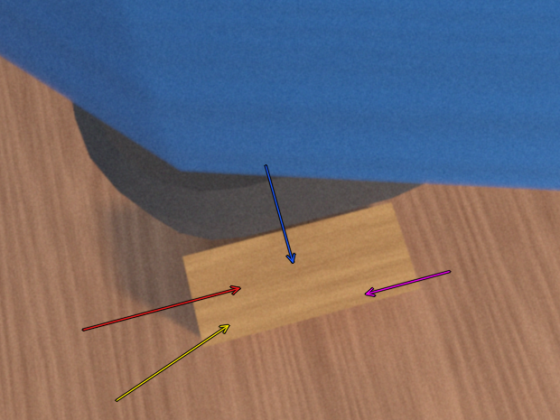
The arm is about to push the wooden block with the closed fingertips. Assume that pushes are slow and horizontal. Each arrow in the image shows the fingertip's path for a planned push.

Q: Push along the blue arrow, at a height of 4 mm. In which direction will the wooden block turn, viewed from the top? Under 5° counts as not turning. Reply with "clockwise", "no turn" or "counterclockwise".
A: no turn
